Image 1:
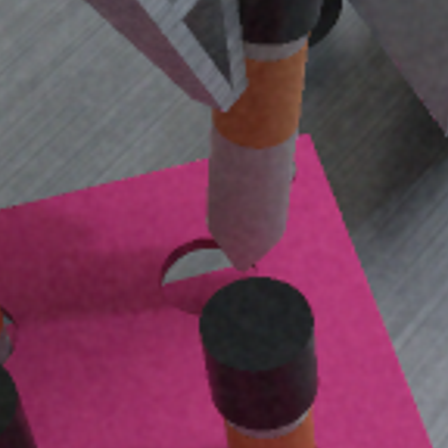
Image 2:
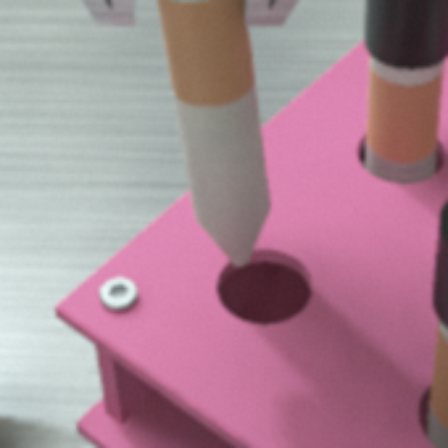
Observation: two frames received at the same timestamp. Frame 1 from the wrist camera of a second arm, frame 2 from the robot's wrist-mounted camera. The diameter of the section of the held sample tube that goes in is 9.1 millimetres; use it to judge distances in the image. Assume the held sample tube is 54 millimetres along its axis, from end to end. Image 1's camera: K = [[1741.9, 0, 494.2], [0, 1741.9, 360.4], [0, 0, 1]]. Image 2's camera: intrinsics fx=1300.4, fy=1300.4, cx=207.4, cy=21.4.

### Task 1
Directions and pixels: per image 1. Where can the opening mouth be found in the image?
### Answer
(208, 276)

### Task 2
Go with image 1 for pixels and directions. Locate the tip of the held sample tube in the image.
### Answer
(242, 263)

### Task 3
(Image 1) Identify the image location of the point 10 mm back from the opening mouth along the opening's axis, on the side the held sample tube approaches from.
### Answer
(200, 224)

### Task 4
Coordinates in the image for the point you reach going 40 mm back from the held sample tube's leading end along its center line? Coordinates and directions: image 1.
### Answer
(263, 22)

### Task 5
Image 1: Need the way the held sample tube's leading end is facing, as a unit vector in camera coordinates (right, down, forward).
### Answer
[-0.17, 0.55, 0.82]

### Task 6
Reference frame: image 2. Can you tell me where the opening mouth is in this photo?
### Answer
(264, 286)

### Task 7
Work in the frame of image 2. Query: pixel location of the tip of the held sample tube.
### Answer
(240, 259)

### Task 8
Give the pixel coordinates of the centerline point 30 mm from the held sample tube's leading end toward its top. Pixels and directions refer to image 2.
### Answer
(209, 53)

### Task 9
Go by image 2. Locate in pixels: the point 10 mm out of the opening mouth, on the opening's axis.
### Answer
(262, 228)

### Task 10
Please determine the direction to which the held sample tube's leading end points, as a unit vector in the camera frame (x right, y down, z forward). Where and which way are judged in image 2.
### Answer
[0.12, 0.83, 0.54]

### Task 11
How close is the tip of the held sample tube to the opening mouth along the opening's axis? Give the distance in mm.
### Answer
1.3 mm

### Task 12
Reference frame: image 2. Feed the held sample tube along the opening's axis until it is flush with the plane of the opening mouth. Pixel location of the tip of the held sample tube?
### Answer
(240, 266)

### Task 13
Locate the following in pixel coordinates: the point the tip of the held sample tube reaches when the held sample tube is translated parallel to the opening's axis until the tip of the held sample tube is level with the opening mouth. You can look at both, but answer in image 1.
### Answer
(243, 270)

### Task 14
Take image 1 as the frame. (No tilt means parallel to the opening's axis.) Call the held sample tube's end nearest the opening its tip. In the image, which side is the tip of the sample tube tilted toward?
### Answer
Left

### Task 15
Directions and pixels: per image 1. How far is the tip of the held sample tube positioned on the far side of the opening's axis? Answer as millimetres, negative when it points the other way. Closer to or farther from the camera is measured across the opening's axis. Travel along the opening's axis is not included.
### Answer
0.1

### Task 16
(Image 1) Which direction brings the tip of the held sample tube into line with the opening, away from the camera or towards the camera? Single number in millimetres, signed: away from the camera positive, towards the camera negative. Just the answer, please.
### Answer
-0.1

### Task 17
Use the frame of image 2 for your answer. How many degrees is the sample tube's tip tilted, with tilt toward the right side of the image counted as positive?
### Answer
4°

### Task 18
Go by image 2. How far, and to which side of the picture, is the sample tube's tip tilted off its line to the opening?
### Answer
4° to the right
